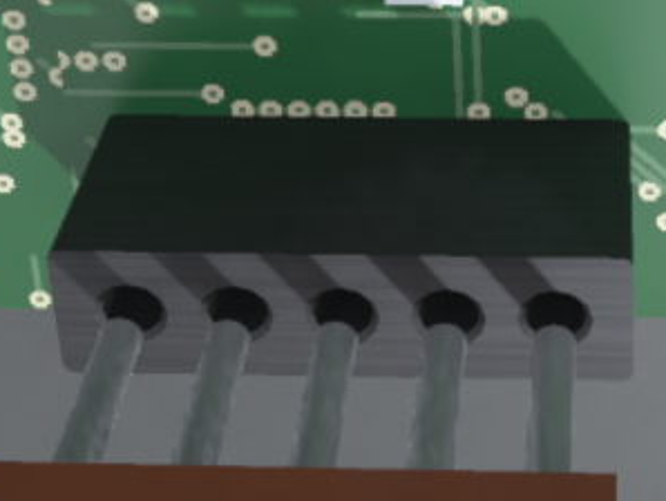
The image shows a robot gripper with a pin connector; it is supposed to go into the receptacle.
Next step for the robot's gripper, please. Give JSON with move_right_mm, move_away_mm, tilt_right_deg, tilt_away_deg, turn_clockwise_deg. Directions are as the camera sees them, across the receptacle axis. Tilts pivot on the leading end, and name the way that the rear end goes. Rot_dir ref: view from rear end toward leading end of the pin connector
{"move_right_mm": 0.1, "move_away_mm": 0.3, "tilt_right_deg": 0, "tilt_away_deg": 0, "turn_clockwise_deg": 0}
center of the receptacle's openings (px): (341, 316)
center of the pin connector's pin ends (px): (336, 338)
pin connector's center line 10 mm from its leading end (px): (314, 450)
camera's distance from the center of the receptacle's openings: 13.4 cm
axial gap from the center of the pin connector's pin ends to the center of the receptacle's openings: 2 mm
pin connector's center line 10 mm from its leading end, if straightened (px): (314, 450)
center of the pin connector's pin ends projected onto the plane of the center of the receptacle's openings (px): (341, 313)
